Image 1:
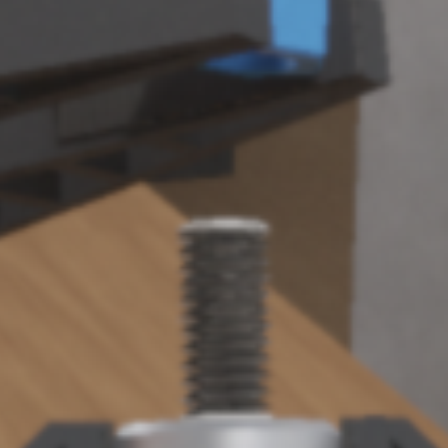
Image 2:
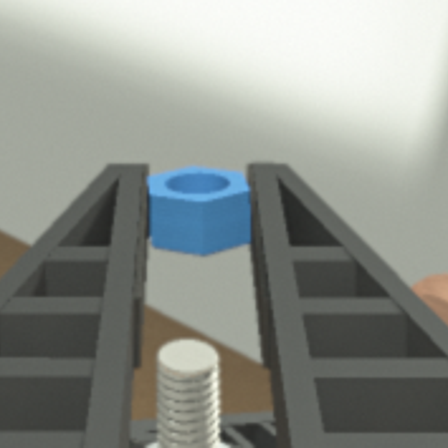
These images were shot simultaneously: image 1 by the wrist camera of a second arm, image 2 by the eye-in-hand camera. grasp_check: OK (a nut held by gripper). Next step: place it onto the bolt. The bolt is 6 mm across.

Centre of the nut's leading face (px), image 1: (247, 61)
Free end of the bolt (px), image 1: (222, 227)
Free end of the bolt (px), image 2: (187, 355)
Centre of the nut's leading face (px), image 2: (198, 236)
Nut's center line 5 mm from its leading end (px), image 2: (197, 184)
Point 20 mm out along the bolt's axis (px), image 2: (185, 146)
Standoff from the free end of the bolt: 10 mm
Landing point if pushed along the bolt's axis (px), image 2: (199, 338)
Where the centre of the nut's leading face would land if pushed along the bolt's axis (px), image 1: (251, 220)
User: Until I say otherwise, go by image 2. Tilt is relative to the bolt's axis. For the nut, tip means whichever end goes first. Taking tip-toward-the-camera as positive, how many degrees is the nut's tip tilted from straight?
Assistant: 5 degrees
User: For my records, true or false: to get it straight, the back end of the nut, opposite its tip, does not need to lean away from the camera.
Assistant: True
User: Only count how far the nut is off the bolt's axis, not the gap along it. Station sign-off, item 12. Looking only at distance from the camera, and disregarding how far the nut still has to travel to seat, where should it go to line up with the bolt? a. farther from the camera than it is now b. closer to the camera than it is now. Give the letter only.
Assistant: b
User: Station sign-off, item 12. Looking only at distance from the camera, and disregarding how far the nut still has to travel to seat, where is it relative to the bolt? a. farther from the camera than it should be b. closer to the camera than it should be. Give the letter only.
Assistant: a
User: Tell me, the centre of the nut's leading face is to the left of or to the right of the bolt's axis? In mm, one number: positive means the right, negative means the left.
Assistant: 1
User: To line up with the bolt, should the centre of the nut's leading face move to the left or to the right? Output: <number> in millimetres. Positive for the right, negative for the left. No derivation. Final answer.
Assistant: -1
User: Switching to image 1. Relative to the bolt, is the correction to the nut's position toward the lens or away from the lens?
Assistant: Away from the lens
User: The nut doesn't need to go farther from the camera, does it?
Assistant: Yes, it does.
